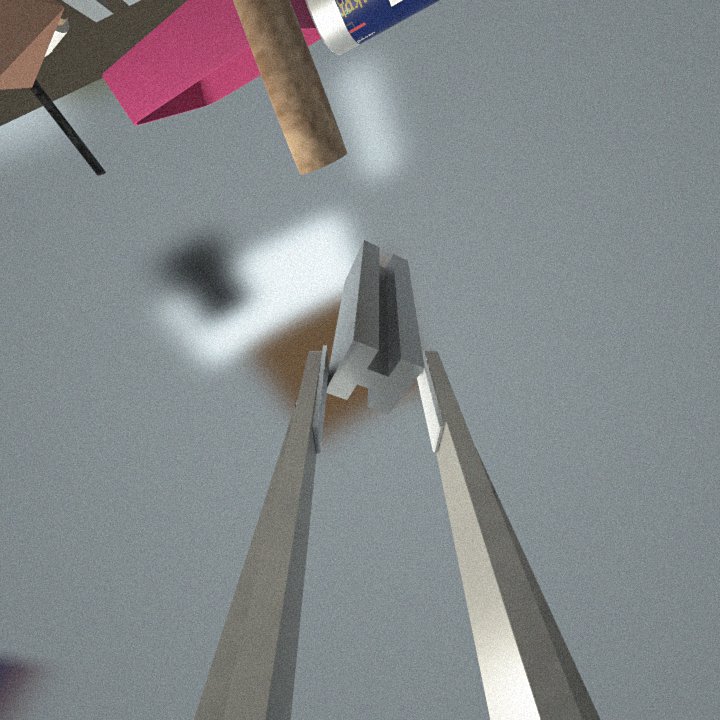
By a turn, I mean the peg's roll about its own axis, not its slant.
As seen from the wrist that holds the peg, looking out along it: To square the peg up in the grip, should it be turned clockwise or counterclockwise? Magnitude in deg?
Counterclockwise, 24 degrees

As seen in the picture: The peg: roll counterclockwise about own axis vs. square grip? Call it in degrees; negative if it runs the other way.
-24

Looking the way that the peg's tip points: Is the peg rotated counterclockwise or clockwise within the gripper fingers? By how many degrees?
Clockwise, 24 degrees
